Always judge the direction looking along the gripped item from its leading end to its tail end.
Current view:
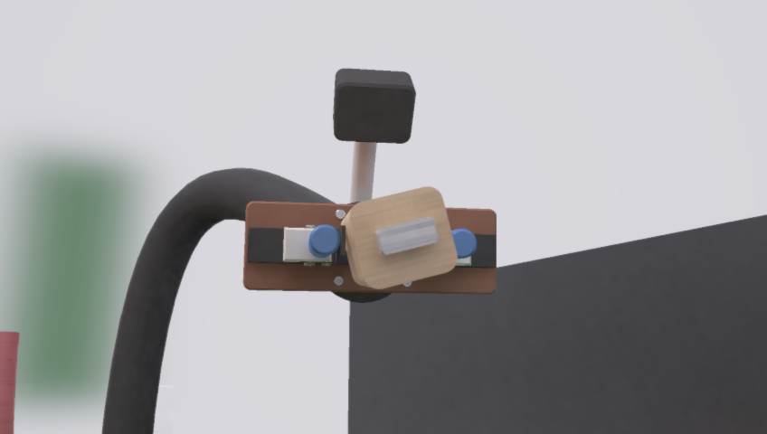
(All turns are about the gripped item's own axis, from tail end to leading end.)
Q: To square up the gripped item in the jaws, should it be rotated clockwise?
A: yes
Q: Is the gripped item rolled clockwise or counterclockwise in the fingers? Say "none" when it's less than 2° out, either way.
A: counterclockwise
